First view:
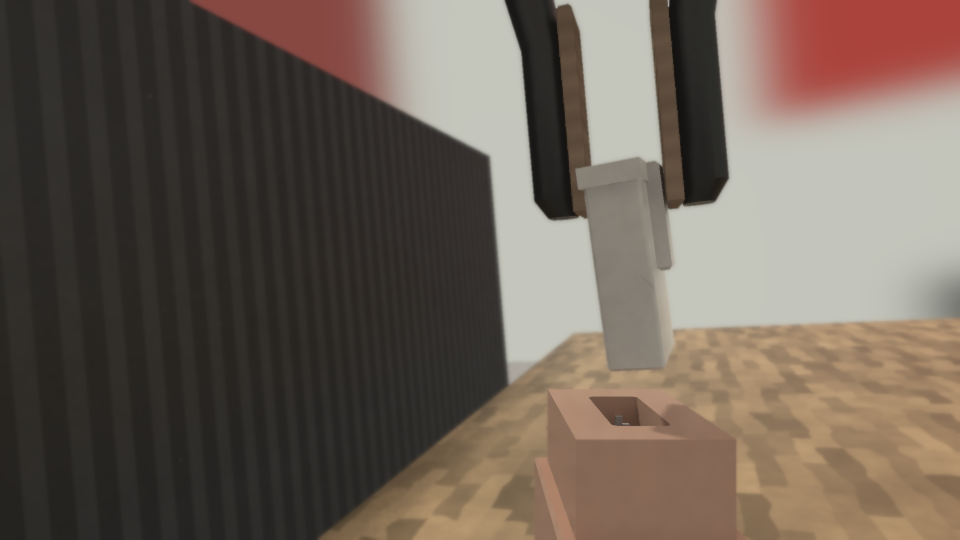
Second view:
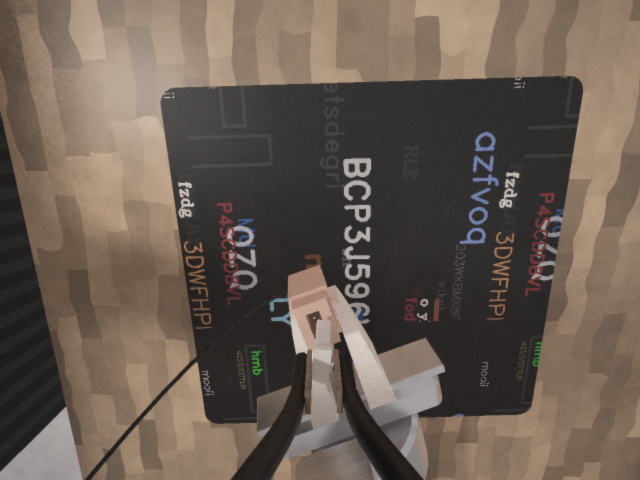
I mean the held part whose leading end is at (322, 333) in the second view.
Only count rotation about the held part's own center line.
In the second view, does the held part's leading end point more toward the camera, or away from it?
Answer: Away
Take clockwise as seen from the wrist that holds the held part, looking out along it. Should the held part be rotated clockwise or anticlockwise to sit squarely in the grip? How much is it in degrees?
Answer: 6 deg anticlockwise
